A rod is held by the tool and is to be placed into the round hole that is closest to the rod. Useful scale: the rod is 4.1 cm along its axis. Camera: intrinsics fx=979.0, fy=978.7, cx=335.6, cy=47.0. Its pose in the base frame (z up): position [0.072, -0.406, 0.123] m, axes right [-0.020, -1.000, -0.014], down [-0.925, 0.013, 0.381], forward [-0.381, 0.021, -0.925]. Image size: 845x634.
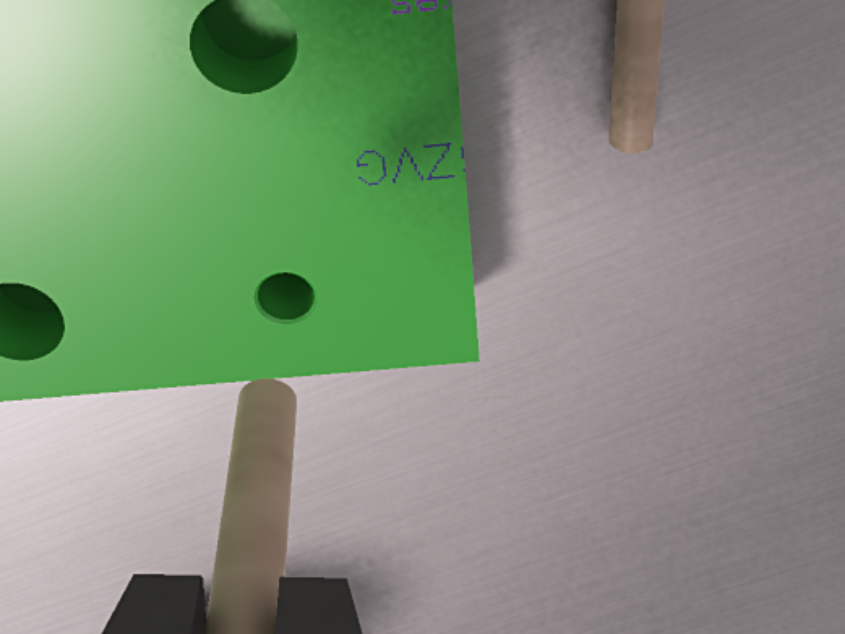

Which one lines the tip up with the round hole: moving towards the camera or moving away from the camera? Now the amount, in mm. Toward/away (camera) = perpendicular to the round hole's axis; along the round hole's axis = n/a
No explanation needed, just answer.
away, 11 mm

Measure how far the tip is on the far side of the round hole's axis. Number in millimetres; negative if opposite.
-11

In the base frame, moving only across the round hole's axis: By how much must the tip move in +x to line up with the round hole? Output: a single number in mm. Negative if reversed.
-11

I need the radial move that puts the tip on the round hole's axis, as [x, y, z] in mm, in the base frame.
[-11.1, 0.6, 0.0]

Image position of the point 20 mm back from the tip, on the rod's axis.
(248, 580)

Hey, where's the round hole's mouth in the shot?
(285, 298)

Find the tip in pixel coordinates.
(268, 396)

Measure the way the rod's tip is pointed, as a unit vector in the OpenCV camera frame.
[0.02, -0.42, 0.91]

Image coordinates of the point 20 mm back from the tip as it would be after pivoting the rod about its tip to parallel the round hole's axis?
(248, 573)

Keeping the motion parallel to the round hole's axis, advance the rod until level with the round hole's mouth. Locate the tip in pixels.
(286, 227)

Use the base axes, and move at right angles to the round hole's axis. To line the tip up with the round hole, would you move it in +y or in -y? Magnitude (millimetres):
+y, 1 mm

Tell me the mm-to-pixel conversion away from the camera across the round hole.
6.2

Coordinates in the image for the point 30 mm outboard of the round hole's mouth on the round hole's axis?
(268, 475)

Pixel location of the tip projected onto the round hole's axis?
(267, 481)

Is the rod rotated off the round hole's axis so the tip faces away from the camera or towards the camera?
towards

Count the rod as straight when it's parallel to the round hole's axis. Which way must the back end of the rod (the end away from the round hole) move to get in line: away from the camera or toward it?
Toward it

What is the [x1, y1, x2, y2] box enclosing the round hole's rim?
[257, 274, 314, 321]

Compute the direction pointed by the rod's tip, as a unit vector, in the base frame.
[0.04, 0.00, -1.00]

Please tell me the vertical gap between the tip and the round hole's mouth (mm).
31 mm
